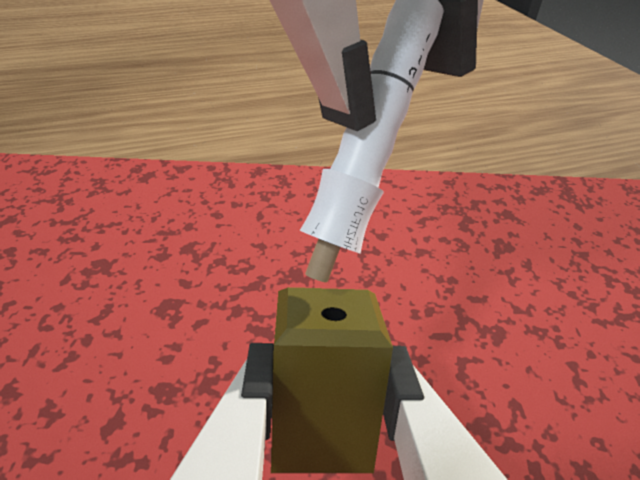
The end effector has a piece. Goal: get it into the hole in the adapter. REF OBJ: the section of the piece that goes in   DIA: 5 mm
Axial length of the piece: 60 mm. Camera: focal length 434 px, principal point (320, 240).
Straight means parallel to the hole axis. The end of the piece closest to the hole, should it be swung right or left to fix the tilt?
It should be swung right.
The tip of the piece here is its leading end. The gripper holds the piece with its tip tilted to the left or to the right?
The tip is tilted to the left.
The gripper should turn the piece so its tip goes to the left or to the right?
So the tip goes to the right.
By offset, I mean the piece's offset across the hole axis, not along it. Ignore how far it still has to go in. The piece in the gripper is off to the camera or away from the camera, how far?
Away from the camera, 4.6 mm.
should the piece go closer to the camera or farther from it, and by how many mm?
closer to the camera, 4.6 mm
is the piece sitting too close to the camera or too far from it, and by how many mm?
too far from the camera, 4.6 mm
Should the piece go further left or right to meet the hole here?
right
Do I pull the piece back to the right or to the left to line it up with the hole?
right
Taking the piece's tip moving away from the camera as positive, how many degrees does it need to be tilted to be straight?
21°
